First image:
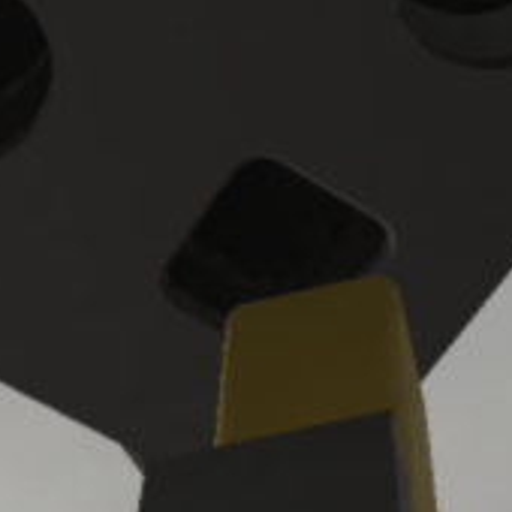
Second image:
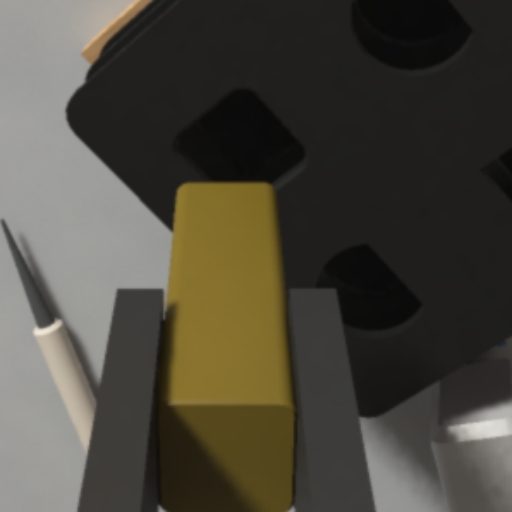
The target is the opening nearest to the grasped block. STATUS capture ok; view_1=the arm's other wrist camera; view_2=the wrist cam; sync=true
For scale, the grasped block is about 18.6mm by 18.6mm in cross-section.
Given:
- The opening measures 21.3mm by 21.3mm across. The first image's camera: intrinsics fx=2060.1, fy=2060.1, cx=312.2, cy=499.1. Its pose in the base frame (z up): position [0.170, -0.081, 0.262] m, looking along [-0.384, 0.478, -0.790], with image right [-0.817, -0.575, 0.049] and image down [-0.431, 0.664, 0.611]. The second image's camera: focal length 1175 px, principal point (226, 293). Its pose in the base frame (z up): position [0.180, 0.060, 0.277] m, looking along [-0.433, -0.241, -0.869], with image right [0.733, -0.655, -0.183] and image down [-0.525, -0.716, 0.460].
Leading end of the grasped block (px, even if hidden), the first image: (327, 366)
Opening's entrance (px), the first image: (278, 263)
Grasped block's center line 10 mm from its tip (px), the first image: (328, 405)
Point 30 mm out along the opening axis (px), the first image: (301, 391)
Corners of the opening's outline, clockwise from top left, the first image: (253, 148), (402, 237), (300, 370), (154, 288)
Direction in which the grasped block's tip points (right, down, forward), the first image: [0.00, -0.46, 0.89]
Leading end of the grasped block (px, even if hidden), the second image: (226, 227)
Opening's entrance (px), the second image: (240, 151)
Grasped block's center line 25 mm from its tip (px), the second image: (226, 287)
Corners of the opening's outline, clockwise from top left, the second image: (169, 144), (244, 83), (312, 158), (236, 215)
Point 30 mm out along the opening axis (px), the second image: (221, 218)
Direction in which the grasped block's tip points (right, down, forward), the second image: [0.00, -0.46, 0.89]
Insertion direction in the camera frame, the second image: [0.13, -0.52, 0.85]
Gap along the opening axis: 27.2 mm
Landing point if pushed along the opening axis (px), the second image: (243, 166)
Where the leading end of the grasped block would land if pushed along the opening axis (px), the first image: (304, 252)

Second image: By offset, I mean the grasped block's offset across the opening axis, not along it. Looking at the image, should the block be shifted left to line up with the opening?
Yes

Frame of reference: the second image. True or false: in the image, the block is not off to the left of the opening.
True

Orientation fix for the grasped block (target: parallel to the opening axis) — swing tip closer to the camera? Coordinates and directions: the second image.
Yes

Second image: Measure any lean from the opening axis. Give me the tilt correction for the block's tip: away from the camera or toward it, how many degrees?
Toward the camera, 6°

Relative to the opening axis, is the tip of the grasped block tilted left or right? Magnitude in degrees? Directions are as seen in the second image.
6° left

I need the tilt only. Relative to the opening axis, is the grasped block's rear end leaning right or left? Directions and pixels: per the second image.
Right

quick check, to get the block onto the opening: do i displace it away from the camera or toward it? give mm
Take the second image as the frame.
toward the camera, 3.1 mm

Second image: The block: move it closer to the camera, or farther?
Closer

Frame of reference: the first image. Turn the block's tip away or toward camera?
toward
